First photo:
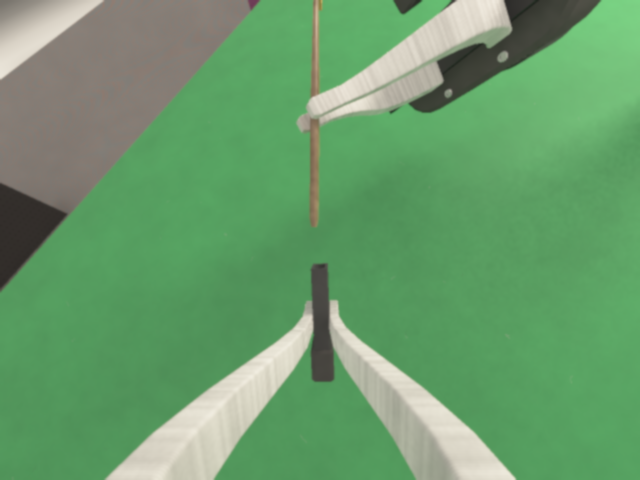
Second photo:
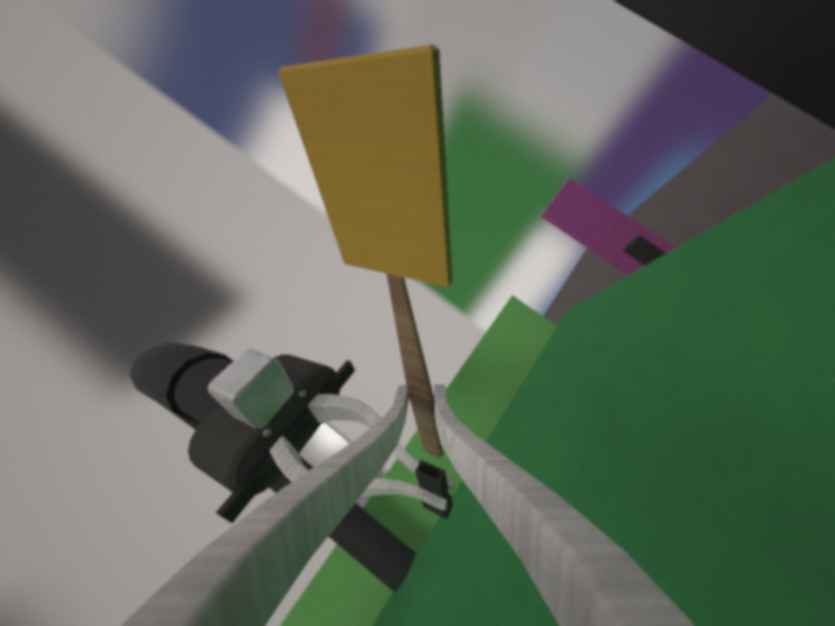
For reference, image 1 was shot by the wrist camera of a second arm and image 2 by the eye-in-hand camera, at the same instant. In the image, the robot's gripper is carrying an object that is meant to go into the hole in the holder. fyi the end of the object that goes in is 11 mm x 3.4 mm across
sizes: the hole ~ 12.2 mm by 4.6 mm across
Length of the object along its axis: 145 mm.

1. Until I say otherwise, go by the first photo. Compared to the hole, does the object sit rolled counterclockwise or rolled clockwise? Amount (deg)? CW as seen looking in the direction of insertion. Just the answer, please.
2° clockwise
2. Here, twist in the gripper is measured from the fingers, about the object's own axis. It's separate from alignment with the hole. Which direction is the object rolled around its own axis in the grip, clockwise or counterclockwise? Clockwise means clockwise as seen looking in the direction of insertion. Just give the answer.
clockwise
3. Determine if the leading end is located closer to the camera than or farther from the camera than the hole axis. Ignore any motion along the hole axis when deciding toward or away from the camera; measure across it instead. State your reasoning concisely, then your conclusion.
The first photo: leading end at (314, 227), hole at (319, 265)
The second photo: leading end at (433, 453), hole at (430, 471)
Let g be the gap along the axis, d the offset away from the first photo's camera, and s the offset to the right in the first photo
s ≈ -2.0 mm
In the first photo it looks 17.9 mm out along the axis: 0.98 g + 0.17 d = 17.9
In the second photo it looks 3.5 mm across the axis (right is positive): 0.82 d - 0.57 s = 3.5
Solving: g = 17.8 mm, d = 2.9 mm
=> farther
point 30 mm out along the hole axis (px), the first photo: (317, 199)
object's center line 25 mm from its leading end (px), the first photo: (314, 171)
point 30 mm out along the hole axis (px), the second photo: (423, 442)
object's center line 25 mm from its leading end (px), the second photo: (428, 429)
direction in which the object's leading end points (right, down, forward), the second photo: [0.12, 0.72, 0.69]
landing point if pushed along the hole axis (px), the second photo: (436, 469)
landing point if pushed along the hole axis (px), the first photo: (315, 265)
